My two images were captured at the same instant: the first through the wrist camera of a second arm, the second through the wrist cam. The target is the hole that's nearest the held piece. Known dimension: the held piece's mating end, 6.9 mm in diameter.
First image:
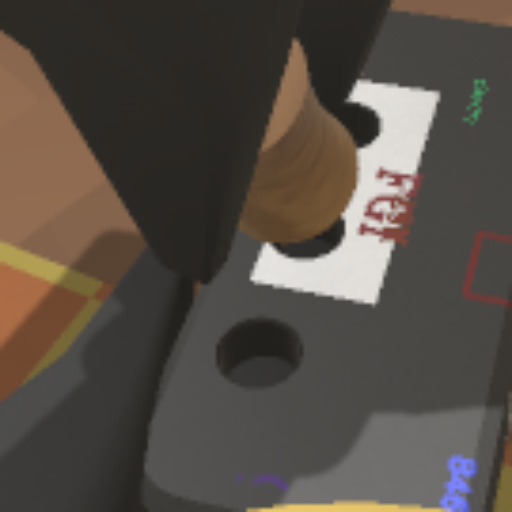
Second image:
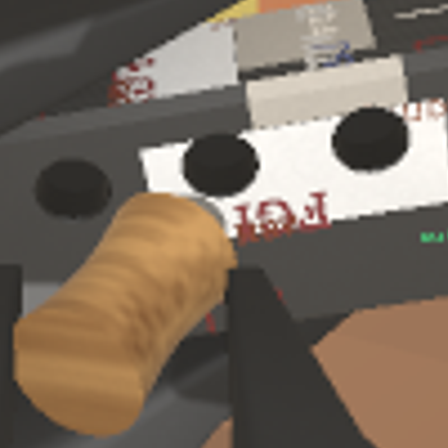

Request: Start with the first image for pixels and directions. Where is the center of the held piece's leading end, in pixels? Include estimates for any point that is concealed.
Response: [301, 192]
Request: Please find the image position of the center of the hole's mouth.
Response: [305, 229]
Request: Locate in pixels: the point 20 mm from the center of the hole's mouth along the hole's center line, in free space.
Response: [296, 79]
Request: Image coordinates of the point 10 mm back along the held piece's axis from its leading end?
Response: [275, 155]
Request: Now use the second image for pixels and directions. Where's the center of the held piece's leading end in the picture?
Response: [196, 222]
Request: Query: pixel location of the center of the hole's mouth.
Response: [220, 165]
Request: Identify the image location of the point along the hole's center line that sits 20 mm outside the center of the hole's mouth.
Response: [230, 281]
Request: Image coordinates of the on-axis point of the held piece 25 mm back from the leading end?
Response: [78, 369]
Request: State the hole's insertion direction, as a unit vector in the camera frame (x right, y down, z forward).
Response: [0.02, -0.50, 0.87]
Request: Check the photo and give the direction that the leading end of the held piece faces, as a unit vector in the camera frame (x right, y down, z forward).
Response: [0.47, -0.45, 0.76]
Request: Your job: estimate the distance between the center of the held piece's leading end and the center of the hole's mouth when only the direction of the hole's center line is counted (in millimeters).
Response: 8.3 mm
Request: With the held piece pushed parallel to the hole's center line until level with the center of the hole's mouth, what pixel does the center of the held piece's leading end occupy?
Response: [194, 176]
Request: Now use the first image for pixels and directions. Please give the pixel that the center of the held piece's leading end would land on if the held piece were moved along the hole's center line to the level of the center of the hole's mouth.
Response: [305, 251]
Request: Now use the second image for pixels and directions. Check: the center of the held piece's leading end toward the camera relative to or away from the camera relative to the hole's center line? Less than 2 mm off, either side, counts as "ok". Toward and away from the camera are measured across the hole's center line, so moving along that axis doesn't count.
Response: ok
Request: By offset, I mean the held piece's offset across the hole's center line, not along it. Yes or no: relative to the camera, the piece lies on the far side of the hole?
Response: Yes
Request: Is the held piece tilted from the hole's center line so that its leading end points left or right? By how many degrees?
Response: right, 26.6°
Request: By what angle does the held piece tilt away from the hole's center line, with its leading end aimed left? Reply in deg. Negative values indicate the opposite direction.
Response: -26.6
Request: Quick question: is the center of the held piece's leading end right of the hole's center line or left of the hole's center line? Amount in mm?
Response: left, 2.8 mm
